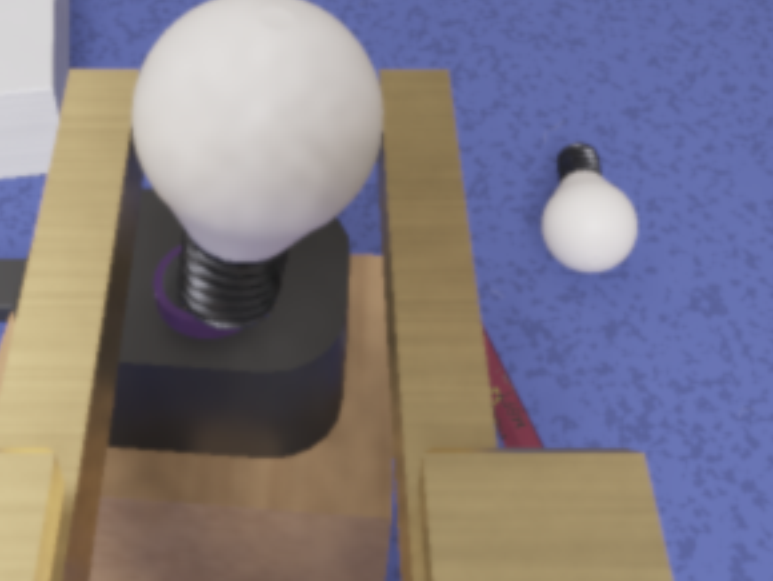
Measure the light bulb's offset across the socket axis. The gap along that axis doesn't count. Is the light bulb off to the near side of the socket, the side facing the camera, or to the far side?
near

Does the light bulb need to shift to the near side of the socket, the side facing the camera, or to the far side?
far

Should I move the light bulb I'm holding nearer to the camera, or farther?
I should move it farther.

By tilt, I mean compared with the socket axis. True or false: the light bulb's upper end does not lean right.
false

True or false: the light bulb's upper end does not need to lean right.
true

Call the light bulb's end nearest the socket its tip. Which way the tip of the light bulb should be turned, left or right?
It should be turned to the right.

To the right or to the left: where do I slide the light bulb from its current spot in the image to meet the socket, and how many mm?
To the left, 2.4 mm

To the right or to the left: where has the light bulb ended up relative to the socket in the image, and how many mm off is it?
To the right, 2.4 mm

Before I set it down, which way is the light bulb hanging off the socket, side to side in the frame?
Right
